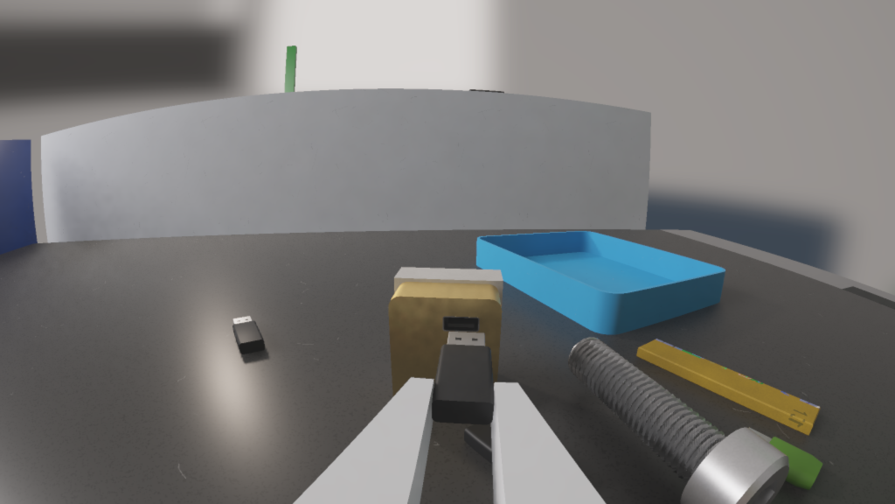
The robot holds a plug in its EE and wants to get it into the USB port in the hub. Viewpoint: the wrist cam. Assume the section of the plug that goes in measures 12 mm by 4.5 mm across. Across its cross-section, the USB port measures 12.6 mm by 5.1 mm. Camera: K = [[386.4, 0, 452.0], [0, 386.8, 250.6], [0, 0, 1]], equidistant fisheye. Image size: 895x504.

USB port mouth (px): [460, 324]
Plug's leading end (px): [466, 338]
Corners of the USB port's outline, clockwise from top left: [443, 317], [478, 318], [478, 331], [443, 329]
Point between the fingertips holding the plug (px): [463, 399]
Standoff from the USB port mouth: 11.4 mm
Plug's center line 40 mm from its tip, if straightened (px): [462, 407]
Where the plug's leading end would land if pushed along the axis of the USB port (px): [467, 324]
